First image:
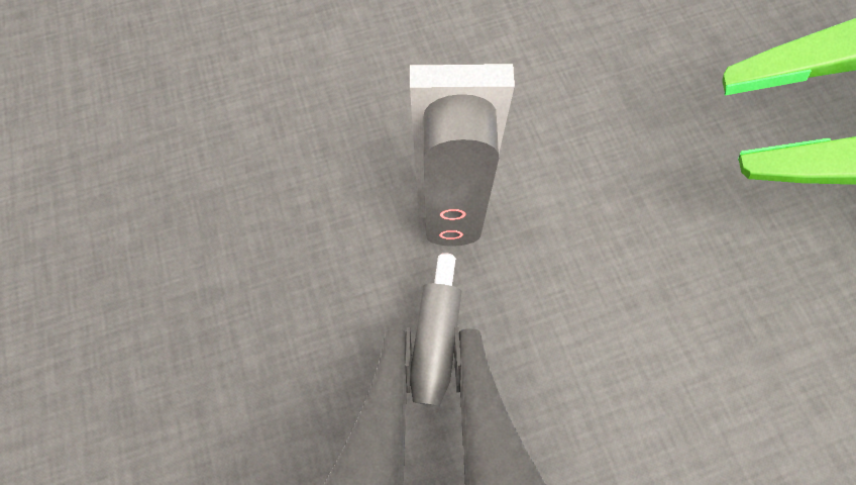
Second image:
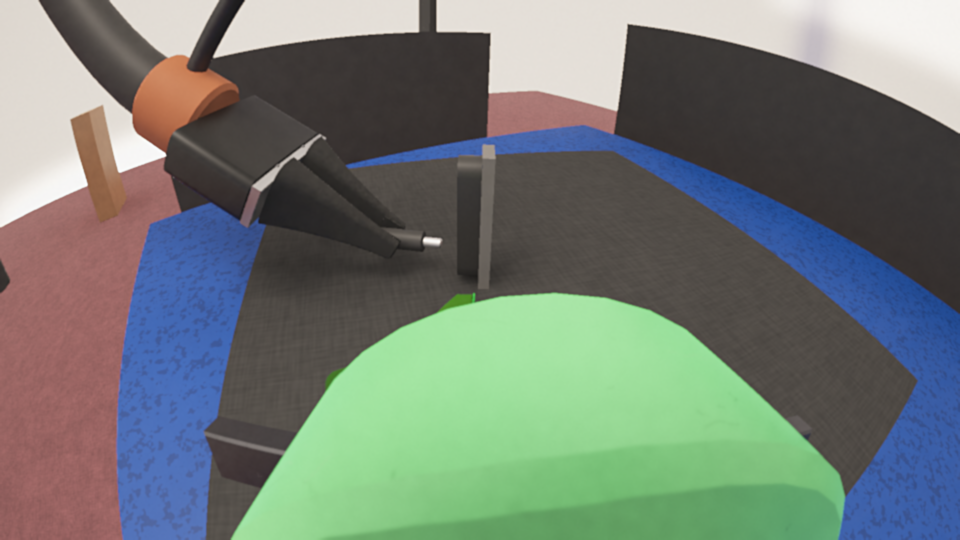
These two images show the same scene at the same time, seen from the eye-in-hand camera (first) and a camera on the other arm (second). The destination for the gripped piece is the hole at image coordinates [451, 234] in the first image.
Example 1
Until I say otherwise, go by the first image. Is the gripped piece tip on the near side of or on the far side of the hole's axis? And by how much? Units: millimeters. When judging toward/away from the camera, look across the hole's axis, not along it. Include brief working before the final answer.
The first image: tip at (447, 255), hole at (451, 234)
The second image: tip at (441, 243), hole at (458, 255)
Let g be the gap along the axis, d the offset away from the first image's camera, and s the offset to the right in the first image
s ≈ -1.4 mm
In the first image it looks 6.3 mm out along the axis: 0.93 g + 0.36 d = 6.3
In the second image it looks -6.6 mm across the axis (down is positive): 0.86 d + 0.51 s = -6.6
Solving: g = 9.4 mm, d = -6.8 mm
So: Near side, 6.8 mm
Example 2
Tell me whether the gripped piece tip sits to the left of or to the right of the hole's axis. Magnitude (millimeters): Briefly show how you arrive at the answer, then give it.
Tip at (447, 255), hole at (451, 234)
Gap along the axis ≈ 9.3 mm
Pushed straight in, it lands at (446, 227)
Its miss has a component of 4.4 px left
Scale that way ≈ 3.09 px/mm
Offset = 4.4 / 3.09 = 1.4 mm
So: Left, 1.4 mm
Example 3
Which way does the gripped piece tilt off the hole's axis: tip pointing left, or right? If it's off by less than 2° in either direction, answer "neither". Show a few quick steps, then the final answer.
Tip at (447, 255)
30 mm back along its center line: (433, 351)
If it were straight, that would be at (449, 352)
The difference has a component of 15.5 px left
At about 3.41 px/mm, that's 15.5 / 3.41 = 4.5 mm
Its back end leans asin(4.5 / 30) = 9° that way, so its tip points right
So: Right
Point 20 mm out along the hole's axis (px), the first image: (452, 293)
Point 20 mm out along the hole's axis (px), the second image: (423, 254)
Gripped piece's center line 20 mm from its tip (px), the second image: (408, 240)
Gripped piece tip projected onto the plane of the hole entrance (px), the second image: (458, 244)
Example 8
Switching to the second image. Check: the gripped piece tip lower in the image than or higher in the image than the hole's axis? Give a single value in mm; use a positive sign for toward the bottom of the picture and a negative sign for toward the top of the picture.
-6.6
